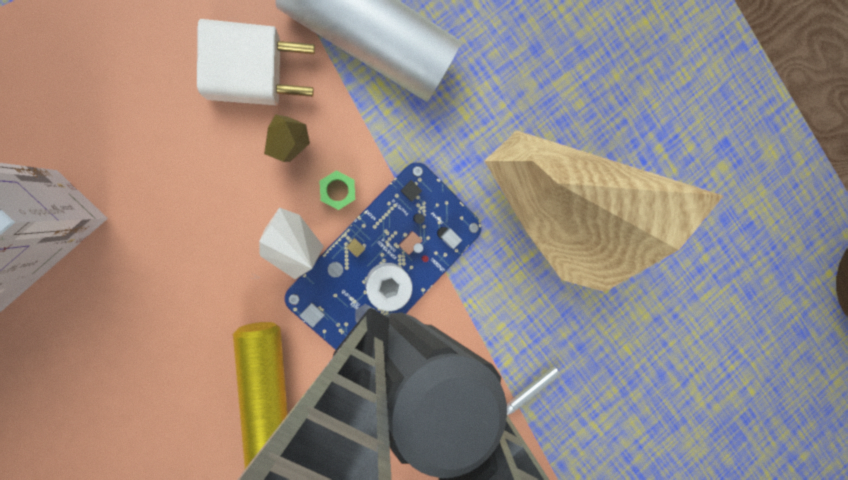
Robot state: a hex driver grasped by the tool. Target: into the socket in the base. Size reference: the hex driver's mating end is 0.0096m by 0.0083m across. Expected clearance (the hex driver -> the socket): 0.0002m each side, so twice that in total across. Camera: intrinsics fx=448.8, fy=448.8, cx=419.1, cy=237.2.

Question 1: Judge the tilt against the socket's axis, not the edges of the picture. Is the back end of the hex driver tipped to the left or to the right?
right
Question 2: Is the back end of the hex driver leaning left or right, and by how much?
Right, 6°
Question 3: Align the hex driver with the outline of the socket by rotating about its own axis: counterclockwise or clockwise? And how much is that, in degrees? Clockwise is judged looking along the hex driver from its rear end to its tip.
12° clockwise
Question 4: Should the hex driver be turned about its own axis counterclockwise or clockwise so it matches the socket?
clockwise
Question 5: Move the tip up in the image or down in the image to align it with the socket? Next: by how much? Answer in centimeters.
0.91 cm up
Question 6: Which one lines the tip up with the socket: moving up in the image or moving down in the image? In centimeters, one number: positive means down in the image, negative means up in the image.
-0.91
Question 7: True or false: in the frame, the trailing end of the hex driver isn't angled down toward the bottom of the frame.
True
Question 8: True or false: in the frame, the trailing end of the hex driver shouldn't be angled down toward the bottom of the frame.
False
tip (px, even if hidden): x=364, y=314
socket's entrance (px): x=389, y=288
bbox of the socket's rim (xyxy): [379, 278, 399, 298]
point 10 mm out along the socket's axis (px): x=391, y=292
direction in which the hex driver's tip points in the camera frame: [-0.26, 0.00, 0.97]
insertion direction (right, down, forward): [-0.16, -0.07, 0.98]
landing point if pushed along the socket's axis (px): x=363, y=308
